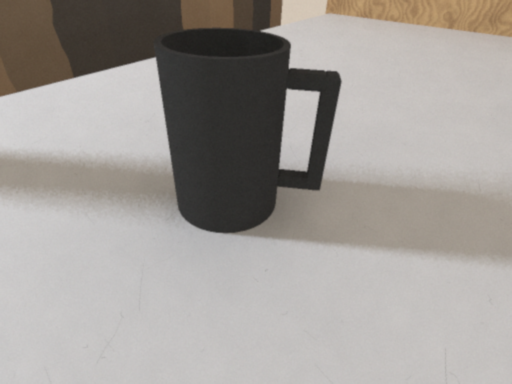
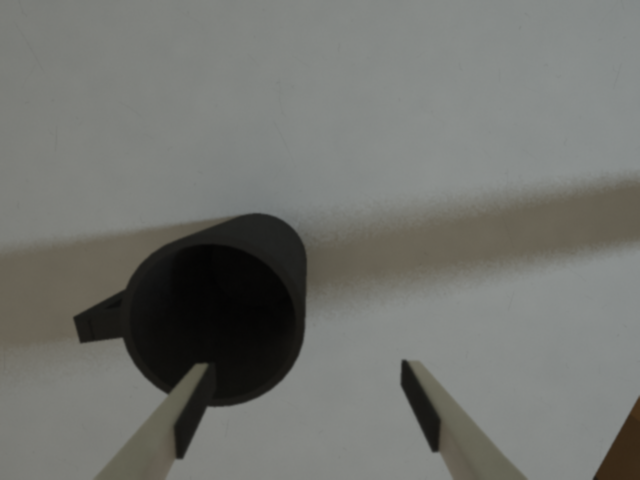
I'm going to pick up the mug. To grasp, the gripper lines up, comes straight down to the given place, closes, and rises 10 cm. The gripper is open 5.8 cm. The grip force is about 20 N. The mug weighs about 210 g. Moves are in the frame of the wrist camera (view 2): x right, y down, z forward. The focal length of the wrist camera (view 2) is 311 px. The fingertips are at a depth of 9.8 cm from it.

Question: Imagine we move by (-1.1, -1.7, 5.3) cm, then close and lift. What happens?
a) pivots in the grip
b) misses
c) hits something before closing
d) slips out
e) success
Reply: e
